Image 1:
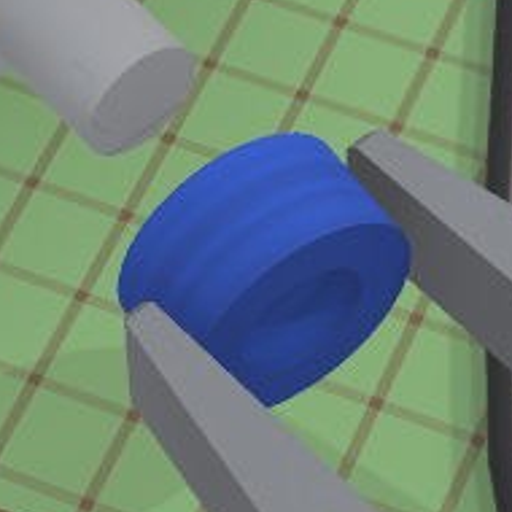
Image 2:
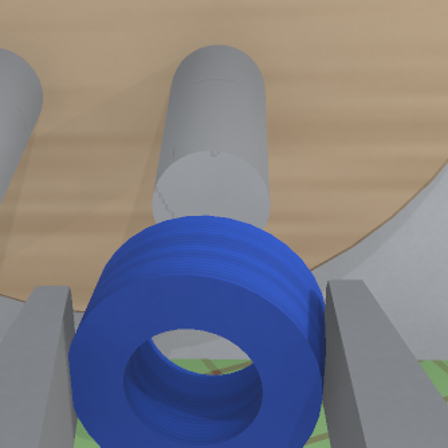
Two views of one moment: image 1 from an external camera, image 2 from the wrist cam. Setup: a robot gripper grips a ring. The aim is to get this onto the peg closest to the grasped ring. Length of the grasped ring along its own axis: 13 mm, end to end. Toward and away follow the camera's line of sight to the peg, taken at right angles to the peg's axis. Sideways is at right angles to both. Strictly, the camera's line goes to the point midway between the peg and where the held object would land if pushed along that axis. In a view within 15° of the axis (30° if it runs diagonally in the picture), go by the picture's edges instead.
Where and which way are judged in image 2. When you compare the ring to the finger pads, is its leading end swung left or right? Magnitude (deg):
8° right

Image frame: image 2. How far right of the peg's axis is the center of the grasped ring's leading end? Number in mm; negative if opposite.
0.5

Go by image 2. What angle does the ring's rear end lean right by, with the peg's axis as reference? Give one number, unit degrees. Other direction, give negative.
-6

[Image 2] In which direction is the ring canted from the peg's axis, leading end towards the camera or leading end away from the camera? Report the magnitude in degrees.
0°

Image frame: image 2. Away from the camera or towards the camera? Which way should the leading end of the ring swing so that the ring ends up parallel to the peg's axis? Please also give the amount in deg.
0°

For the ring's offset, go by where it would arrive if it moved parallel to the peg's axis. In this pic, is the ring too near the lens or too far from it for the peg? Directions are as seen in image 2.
Too far

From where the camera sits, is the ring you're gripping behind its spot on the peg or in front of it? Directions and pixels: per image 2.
Behind
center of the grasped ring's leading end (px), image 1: [226, 228]
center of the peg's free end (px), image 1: [142, 101]
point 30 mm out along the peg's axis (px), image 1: [350, 306]
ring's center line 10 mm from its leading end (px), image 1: [286, 301]
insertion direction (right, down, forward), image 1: [-0.64, -0.60, 0.49]
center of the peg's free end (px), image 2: [211, 206]
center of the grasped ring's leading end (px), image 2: [209, 321]
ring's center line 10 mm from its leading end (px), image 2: [196, 374]
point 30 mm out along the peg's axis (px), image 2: [202, 352]
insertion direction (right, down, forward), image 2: [0.05, -0.57, 0.82]
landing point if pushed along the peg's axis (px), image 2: [212, 266]
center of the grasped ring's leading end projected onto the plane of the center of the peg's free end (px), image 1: [145, 148]
